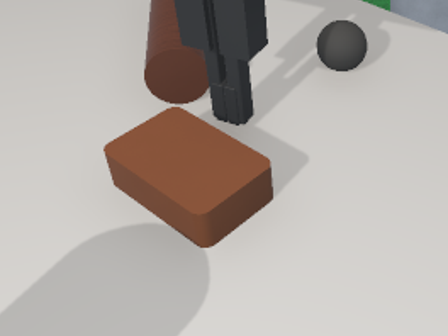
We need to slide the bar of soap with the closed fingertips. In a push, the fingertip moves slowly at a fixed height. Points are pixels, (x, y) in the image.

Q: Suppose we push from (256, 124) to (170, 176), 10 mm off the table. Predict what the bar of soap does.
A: It slides, and turns counterclockwise by about 25° (seen from above).
